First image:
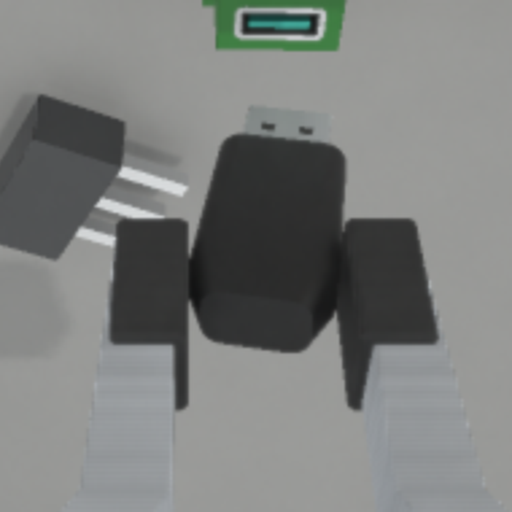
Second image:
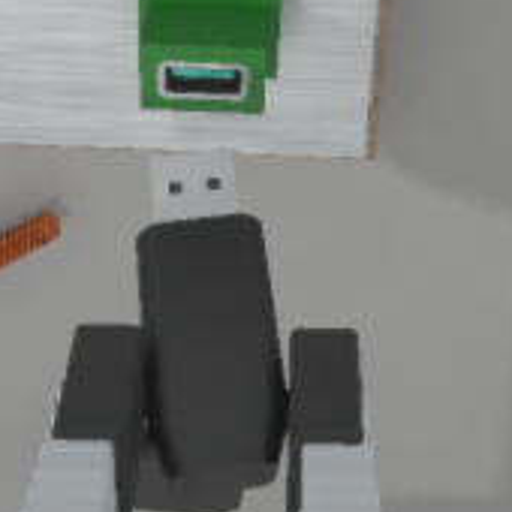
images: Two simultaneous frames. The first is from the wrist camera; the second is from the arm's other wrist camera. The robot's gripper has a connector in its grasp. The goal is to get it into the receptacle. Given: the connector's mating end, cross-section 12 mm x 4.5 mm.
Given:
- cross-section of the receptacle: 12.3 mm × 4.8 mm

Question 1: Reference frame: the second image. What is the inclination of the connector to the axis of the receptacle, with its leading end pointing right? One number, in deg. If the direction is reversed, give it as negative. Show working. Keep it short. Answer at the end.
Leading end at (191, 159)
30 mm back along its center line: (213, 368)
If it were straight, that would be at (169, 323)
The difference has a component of 49.6 px right
At about 8.21 px/mm, that's 49.6 / 8.21 = 6.0 mm
Its back end leans asin(6.0 / 30) = 12° that way, so its leading end points left
=> -12

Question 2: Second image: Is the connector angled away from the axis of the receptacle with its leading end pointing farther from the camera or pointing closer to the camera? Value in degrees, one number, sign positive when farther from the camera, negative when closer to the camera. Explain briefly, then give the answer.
Leading end at (191, 159)
30 mm back along its center line: (213, 368)
If it were straight, that would be at (169, 323)
The difference has a component of 51.8 px farther from the camera
At about 6.23 px/mm, that's 51.8 / 6.23 = 8.3 mm
Its back end leans asin(8.3 / 30) = 16° that way, so its leading end points closer to the camera
=> -16

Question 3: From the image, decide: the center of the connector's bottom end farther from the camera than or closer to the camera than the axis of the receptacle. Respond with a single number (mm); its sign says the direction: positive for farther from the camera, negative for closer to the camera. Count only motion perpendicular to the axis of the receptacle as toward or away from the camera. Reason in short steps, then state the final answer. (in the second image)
The second image: leading end at (191, 159), receptacle at (202, 81)
The first image: leading end at (289, 122), receptacle at (280, 23)
Let g be the gap along the axis, d the offset away from the second image's camera, and s the offset to the right in the second image
s ≈ -0.2 mm
In the second image it looks 11.1 mm out along the axis: 0.58 g + 0.81 d = 11.1
In the first image it looks 14.3 mm out along the axis: 0.68 g - 0.71 d - 0.17 s = 14.3
Solving: g = 20.2 mm, d = -0.8 mm
=> -0.8
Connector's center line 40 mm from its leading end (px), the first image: (258, 304)
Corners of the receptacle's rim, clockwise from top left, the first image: (241, 11), (320, 13), (317, 35), (240, 34)
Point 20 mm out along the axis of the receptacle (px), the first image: (288, 117)
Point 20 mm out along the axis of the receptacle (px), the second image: (192, 163)
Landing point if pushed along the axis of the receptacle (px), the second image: (201, 76)
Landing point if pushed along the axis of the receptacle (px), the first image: (280, 27)
